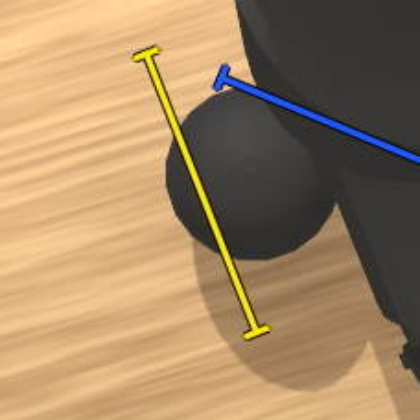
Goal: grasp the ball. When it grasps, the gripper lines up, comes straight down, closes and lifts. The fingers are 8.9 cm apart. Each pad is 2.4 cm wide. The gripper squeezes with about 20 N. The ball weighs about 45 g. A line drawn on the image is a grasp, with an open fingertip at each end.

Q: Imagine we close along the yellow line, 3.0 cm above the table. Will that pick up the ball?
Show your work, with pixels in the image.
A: Open fingertips: (146, 53) and (256, 332)
Way in: clear.
The fingers overlap it by 2.2 cm from their tips.
Width at the pads: 5.0 cm
Once gripped, the pads press on it about 15° from head-on.
Weight: about 45 g
Center of mass: (253, 173), 1.5 cm horizontally from the middle of where it's gripped
The pads can hold that.
Answer: Yes
